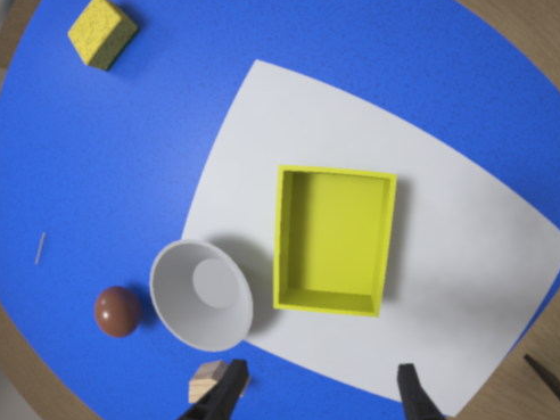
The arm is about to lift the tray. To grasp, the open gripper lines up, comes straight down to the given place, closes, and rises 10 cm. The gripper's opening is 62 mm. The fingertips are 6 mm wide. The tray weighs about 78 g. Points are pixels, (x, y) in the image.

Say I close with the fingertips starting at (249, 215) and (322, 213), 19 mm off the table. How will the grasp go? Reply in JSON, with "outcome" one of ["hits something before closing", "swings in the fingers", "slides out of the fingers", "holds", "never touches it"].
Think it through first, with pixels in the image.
Way in: clear.
The fingers overlap it by 21 mm from their tips.
Width at the pads: 4 mm
Once gripped, the pads press on it head-on.
Weight: about 78 g
Center of mass: (332, 238), 45 mm horizontally from the middle of where it's gripped
The pads can hold that.
Answer: {"outcome": "holds"}
